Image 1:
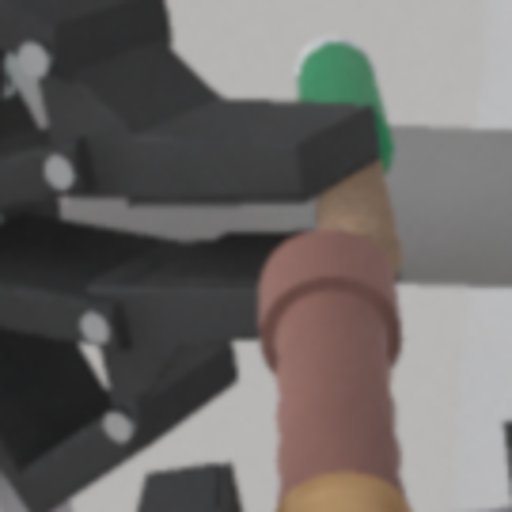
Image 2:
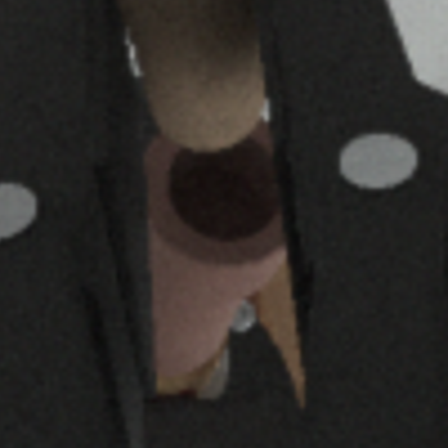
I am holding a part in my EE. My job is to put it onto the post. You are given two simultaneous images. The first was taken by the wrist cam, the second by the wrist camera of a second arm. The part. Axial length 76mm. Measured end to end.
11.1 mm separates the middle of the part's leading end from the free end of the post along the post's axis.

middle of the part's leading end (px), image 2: (225, 184)
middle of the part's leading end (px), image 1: (328, 289)
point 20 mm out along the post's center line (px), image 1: (367, 308)
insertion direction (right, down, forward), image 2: [-0.05, -0.43, -0.90]
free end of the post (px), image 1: (361, 259)
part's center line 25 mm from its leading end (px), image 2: (192, 268)
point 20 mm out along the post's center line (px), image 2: (224, 171)
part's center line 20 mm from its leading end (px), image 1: (334, 380)
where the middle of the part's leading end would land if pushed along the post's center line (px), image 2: (217, 146)
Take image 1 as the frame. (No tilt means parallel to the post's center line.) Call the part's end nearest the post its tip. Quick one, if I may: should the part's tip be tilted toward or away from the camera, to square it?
Away
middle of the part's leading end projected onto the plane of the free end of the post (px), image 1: (326, 262)
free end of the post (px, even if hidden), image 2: (209, 101)
